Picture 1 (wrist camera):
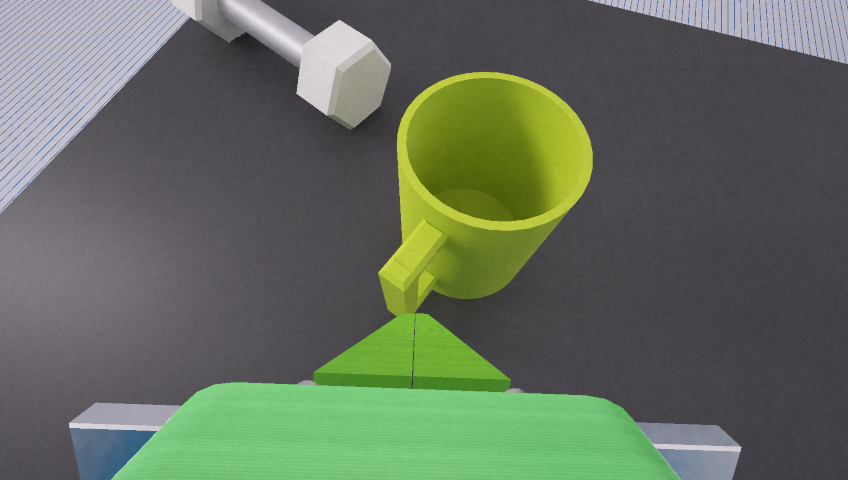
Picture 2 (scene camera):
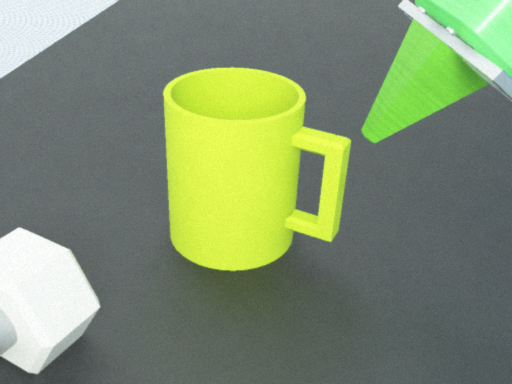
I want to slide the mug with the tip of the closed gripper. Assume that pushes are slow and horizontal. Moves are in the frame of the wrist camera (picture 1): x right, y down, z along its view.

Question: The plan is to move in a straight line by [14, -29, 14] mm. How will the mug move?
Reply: It slides along with almost no turn.
